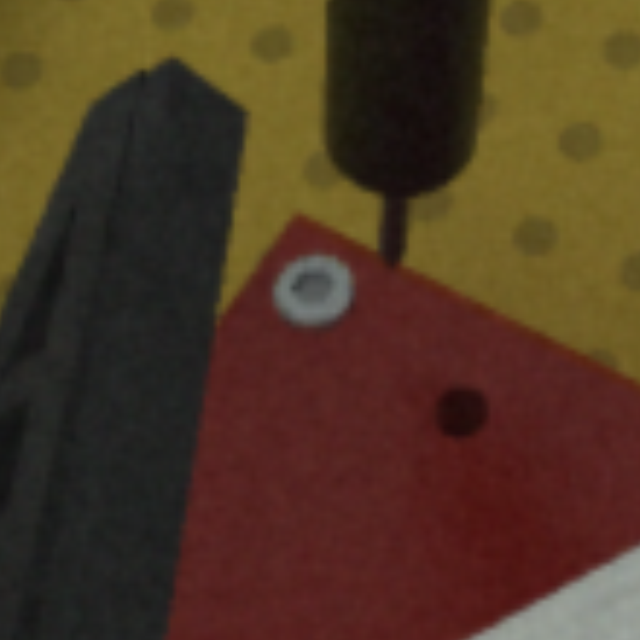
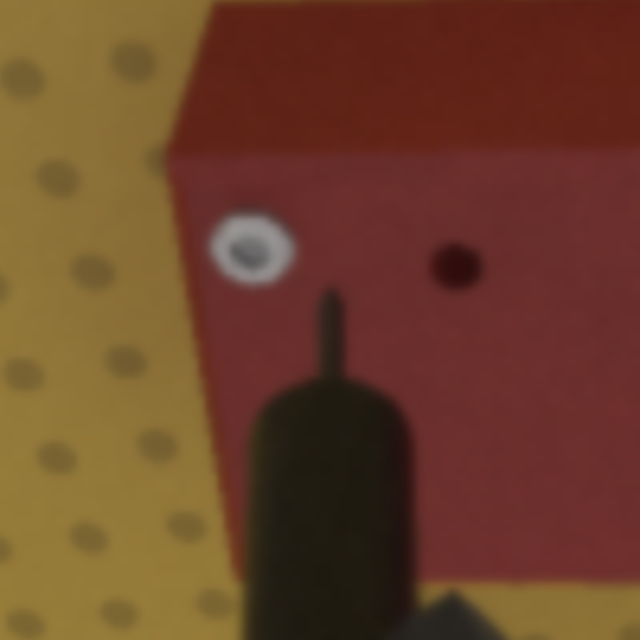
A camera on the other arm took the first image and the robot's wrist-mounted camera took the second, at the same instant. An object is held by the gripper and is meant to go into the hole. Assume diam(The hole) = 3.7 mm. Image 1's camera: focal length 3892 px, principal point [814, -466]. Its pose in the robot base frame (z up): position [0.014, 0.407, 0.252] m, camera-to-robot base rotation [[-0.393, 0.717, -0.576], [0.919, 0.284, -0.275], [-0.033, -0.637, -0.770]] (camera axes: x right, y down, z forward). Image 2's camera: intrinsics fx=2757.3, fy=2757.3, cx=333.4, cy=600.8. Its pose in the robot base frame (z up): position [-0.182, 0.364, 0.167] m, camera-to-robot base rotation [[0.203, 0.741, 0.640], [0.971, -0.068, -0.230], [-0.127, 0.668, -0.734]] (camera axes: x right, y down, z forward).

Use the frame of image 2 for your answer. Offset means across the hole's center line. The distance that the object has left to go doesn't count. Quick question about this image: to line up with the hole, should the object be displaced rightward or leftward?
It should be displaced rightward.
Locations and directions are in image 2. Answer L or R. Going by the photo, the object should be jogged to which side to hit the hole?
R
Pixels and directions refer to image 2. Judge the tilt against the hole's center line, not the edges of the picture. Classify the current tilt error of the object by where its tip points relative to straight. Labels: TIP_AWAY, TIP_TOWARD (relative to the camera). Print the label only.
TIP_AWAY
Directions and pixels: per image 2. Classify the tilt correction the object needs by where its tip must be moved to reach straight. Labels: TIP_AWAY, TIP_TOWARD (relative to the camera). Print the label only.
TIP_TOWARD
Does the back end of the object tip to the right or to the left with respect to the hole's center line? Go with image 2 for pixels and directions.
right
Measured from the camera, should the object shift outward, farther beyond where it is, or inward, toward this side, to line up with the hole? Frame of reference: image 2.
Outward
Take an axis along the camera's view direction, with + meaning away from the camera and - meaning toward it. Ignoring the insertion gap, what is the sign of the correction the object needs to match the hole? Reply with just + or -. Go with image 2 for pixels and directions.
+
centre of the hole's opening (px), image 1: [460, 412]
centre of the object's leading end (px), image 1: [391, 268]
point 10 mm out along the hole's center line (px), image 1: [444, 338]
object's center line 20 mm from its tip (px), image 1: [402, 110]
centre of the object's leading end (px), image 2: [331, 285]
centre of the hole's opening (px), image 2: [456, 267]
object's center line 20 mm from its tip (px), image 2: [331, 470]
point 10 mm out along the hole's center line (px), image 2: [441, 361]
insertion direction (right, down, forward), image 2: [0.13, -0.67, 0.73]
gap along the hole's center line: 7.1 mm
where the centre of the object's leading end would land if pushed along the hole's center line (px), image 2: [345, 220]
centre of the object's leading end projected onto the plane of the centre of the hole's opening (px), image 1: [403, 321]
